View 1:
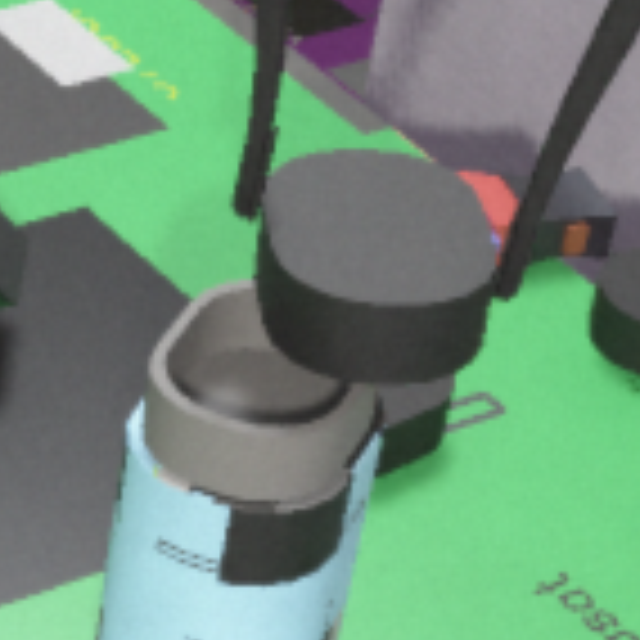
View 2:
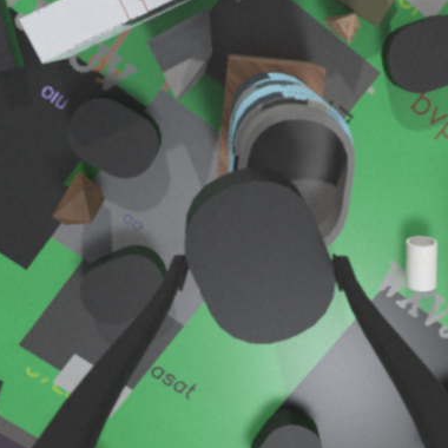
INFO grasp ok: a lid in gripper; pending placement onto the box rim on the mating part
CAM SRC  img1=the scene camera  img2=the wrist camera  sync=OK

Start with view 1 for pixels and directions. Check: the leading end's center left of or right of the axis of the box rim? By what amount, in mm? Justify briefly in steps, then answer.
Leading end at x=367, y=304, box rim at x=269, y=355
Gap along the axis ≈ 3.2 mm
Pushed straight on, it lands at x=364, y=319
Its miss has a component of 86.6 px right
Scale that way ≈ 5.54 px/mm
Offset = 86.6 / 5.54 = 15.6 mm
Final answer: right, 15.6 mm

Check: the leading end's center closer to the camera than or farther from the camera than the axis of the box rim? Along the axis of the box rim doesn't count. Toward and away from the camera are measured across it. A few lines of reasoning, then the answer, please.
View 1: leading end at x=367, y=304, box rim at x=269, y=355
View 2: leading end at x=256, y=245, box rim at x=295, y=185
Let g be the gap along the axis, d the offset away from view 1's camera, and s the offset to the right in view 1
s ≈ 15.6 mm
In view 1 it looks 12.0 mm out along the axis: 0.83 g + 0.56 d - 0.01 s = 12.0
In view 2 it looks 13.2 mm out along the axis: 0.29 g + 0.93 d - 0.22 s = 13.2
Solving: g = 3.3 mm, d = 16.9 mm
Final answer: farther

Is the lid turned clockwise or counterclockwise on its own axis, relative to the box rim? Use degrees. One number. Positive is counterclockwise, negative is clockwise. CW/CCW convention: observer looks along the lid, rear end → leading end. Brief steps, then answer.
Across its leading end, its midline runs from x=257, y=303 to x=476, y=305
Matched to the box rim, that would run from x=264, y=275 to x=471, y=334
So it's rolled about 28° counterclockwise
Final answer: 28

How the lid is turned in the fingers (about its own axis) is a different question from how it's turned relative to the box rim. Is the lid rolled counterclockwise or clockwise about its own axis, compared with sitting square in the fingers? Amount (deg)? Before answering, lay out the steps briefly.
Across its leading end, its midline runs from x=257, y=303 to x=476, y=305
Square in the fingers, that would run from x=261, y=281 to x=474, y=328
So it's rolled about 22° counterclockwise
Final answer: counterclockwise, 22°

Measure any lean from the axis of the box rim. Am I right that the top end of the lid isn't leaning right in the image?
Yes

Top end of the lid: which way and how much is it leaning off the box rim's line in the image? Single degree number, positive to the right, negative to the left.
-3°
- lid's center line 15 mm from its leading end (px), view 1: x=377, y=232
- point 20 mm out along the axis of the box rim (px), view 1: x=286, y=260
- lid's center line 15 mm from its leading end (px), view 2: x=261, y=263
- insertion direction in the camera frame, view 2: [-0.05, -0.23, 0.97]
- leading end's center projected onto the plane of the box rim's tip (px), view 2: x=255, y=241
